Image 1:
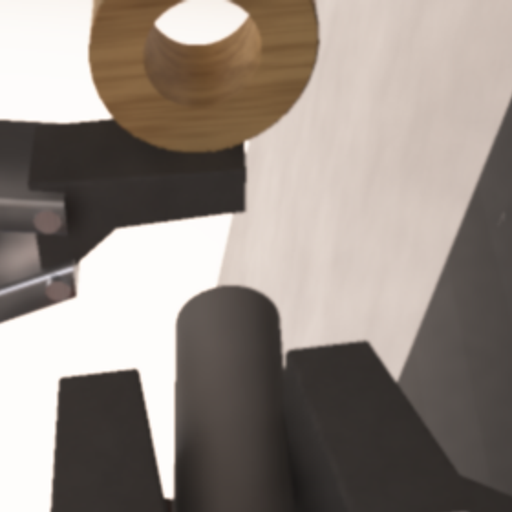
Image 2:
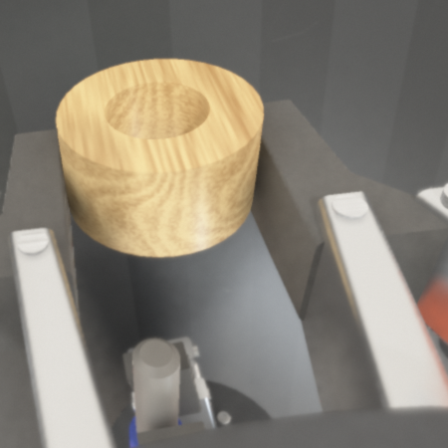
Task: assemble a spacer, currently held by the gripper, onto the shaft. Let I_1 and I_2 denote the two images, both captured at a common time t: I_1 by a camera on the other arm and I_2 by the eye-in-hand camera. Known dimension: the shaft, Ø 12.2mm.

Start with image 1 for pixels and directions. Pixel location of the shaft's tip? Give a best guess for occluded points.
(226, 313)

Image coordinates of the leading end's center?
(201, 55)

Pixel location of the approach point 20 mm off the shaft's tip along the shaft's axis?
(223, 208)

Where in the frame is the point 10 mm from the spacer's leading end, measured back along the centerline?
(201, 20)

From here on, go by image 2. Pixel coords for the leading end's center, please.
(157, 191)

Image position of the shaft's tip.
(156, 353)

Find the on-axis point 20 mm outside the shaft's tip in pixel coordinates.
(155, 304)

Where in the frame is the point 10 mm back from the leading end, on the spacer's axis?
(156, 149)

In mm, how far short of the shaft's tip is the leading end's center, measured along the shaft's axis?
57.0 mm

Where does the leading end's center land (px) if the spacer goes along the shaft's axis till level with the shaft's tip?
(158, 361)

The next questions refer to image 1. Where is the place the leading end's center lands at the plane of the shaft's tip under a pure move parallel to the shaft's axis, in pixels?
(205, 312)

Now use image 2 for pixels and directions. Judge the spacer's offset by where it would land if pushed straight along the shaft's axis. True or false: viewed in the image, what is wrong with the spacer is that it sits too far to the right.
True

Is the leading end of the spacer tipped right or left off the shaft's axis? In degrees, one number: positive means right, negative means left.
0
